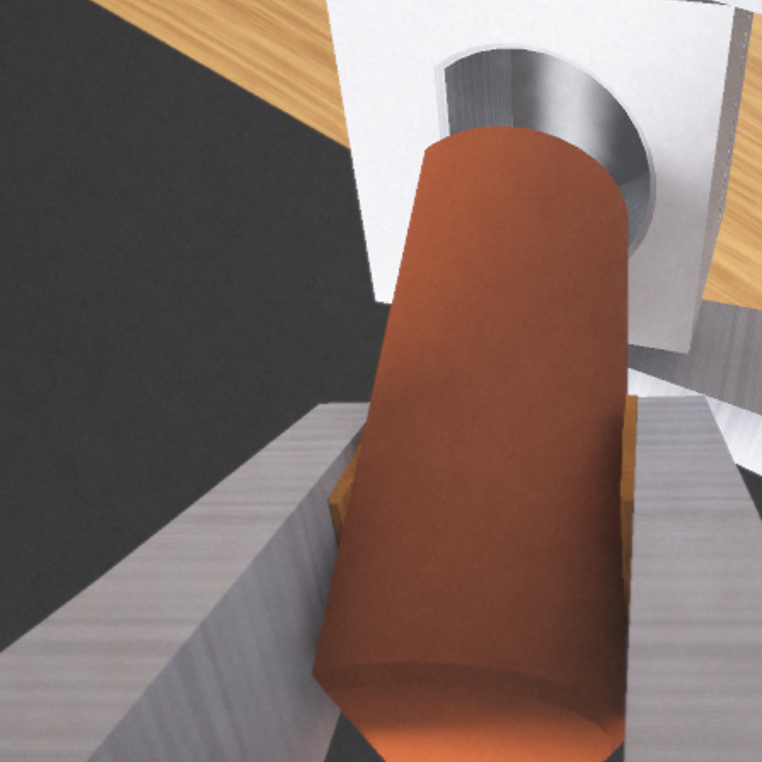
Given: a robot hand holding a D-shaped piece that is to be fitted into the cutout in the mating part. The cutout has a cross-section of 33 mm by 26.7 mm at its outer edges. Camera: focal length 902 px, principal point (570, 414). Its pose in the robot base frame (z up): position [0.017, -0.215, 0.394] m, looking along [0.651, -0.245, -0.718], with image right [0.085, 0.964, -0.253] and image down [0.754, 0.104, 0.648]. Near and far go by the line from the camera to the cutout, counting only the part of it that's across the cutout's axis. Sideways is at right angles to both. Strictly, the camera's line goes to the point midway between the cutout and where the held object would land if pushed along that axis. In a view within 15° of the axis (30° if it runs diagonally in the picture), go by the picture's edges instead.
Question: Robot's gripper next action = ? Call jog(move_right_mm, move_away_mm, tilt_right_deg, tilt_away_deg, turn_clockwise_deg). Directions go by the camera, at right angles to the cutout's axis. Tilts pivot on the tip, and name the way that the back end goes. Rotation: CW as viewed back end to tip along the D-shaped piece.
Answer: jog(-1.3, -1.9, -15, -4, 4)
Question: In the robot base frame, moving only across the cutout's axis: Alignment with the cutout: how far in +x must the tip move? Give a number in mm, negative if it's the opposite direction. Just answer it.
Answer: -2.3
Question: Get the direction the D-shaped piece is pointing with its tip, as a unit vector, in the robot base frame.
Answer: [-0.22, -0.19, -0.96]
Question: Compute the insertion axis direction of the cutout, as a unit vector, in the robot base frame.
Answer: [-0.02, 0.00, -1.00]
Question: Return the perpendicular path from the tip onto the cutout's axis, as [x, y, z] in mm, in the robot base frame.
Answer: [-2.3, 0.0, 0.0]
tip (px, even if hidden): (511, 219)
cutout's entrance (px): (523, 179)
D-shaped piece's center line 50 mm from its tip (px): (469, 579)
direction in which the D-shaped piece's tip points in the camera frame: [0.04, -0.80, 0.59]
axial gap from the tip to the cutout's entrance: 6.2 mm
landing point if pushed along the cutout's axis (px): (525, 195)
